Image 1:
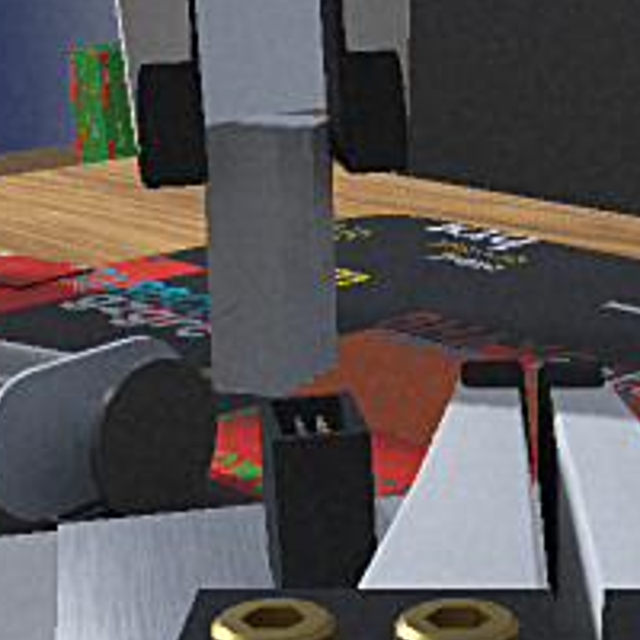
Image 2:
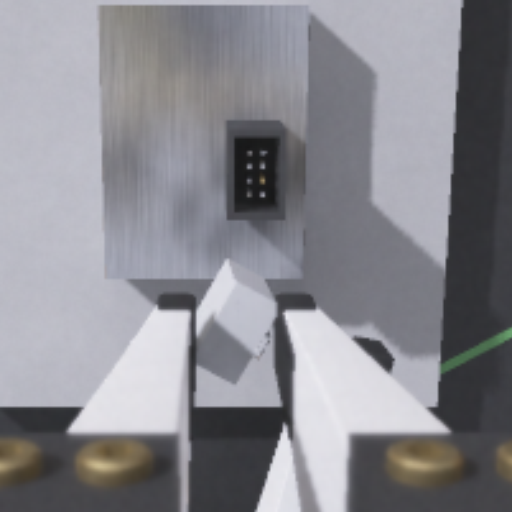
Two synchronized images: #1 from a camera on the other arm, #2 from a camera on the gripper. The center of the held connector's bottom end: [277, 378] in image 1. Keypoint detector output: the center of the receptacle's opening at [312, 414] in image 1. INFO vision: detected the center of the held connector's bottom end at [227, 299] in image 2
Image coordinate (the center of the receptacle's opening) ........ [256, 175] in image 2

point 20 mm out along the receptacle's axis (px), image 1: [300, 235]
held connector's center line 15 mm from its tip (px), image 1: [271, 225]
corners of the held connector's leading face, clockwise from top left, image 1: [213, 391], [268, 360], [337, 365], [286, 397]
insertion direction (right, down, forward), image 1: [0.03, 0.95, 0.31]
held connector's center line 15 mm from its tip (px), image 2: [232, 319]
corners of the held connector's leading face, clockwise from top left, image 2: [227, 257], [264, 278], [227, 341], [190, 321]
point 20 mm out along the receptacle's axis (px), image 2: [262, 191]
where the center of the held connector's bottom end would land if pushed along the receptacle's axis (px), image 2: [226, 286]
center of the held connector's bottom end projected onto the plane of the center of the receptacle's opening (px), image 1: [284, 478]

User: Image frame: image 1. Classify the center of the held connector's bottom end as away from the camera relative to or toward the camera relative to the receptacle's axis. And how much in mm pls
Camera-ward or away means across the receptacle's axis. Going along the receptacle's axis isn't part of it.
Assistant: 20.9 mm toward

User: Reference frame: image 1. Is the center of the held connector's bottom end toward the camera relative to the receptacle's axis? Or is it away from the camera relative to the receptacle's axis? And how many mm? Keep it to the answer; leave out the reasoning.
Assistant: 20.9 mm toward

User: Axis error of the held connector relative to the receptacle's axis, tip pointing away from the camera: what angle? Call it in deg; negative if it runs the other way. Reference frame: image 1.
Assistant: -2

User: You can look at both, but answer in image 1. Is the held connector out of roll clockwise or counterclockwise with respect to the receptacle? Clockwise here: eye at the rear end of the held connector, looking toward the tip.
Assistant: clockwise

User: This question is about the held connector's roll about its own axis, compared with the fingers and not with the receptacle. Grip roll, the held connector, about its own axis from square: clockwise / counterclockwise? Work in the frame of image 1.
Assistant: clockwise

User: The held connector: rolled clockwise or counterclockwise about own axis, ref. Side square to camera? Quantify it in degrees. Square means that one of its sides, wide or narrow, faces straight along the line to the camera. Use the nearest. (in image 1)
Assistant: 24 deg clockwise
